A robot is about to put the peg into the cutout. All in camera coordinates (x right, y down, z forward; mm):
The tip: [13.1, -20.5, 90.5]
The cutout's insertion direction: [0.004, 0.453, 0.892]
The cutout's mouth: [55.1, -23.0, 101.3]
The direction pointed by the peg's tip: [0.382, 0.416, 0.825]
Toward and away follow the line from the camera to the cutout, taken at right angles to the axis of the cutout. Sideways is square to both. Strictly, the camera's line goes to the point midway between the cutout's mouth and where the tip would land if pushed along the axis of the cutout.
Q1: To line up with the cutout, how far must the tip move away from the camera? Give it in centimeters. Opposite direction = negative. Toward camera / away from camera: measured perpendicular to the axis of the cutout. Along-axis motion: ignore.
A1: 2.6
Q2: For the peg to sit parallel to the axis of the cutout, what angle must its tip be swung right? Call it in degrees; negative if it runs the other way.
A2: -19
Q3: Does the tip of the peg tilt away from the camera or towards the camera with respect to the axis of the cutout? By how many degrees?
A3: 11° away
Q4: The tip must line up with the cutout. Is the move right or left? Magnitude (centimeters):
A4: 3.4 cm right
